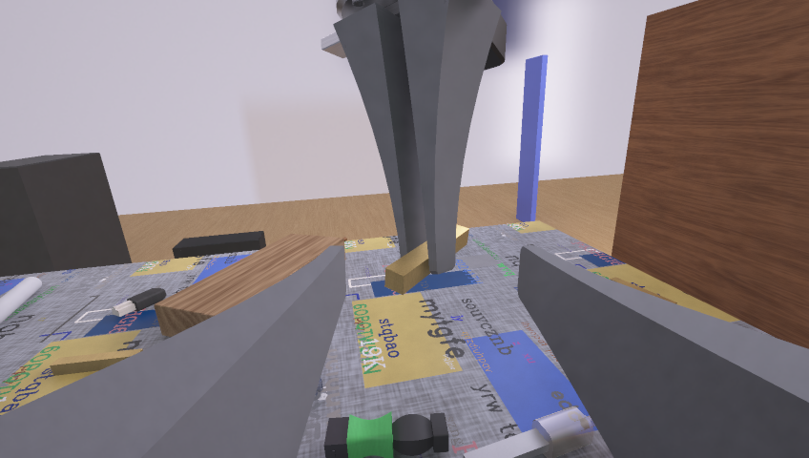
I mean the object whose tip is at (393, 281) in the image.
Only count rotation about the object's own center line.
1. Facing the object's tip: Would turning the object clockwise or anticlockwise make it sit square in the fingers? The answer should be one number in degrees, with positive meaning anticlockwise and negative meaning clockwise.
19
